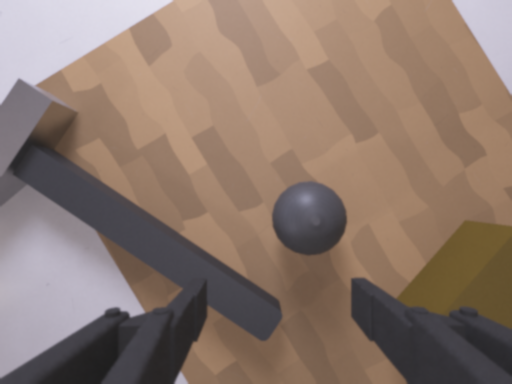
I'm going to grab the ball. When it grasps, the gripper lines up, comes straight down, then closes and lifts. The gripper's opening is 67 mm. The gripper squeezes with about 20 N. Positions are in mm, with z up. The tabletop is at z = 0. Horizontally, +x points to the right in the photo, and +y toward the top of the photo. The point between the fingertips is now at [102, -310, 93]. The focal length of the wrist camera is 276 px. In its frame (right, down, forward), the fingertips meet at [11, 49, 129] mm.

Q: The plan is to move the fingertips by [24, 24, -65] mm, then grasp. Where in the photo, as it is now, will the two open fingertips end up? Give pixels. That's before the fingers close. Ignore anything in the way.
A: [257, 229] and [352, 229]

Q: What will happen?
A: It's held firmly, and lifts cleanly.

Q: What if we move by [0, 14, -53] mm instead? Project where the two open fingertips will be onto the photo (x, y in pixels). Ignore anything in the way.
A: [221, 246] and [323, 246]

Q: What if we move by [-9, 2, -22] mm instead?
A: [198, 279] and [320, 278]

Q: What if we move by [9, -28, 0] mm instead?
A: [227, 358] and [370, 358]

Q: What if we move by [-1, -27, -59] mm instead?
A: [220, 304] and [319, 304]
